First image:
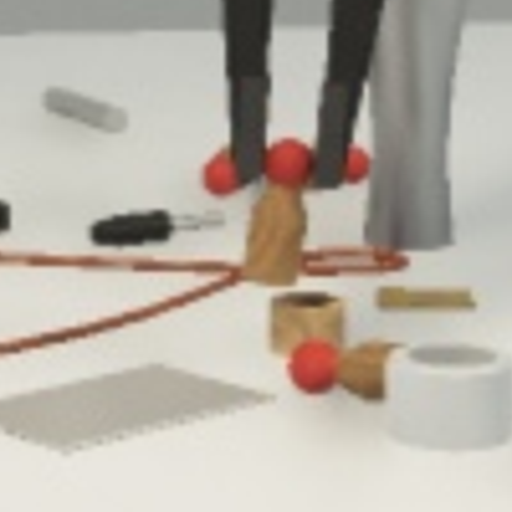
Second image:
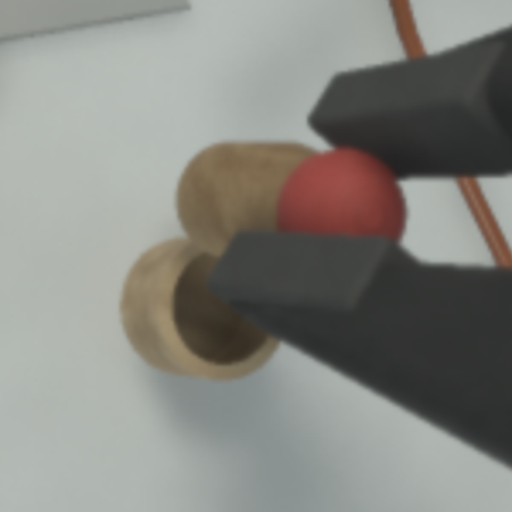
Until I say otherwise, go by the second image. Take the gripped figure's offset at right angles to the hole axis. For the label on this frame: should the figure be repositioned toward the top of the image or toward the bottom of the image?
Bottom
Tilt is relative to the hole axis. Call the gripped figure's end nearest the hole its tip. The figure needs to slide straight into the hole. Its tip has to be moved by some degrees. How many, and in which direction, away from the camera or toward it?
6 degrees, toward the camera.
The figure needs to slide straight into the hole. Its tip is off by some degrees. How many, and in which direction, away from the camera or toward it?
6 degrees, away from the camera.
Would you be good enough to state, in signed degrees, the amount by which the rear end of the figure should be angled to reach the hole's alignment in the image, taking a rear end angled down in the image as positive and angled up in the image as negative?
-7°
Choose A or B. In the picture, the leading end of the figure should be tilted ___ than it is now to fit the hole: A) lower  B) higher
A
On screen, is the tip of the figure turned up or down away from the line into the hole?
up
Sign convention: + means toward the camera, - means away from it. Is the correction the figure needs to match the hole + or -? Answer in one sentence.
The correction is -.
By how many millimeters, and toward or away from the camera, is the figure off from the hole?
1.5 mm toward the camera.
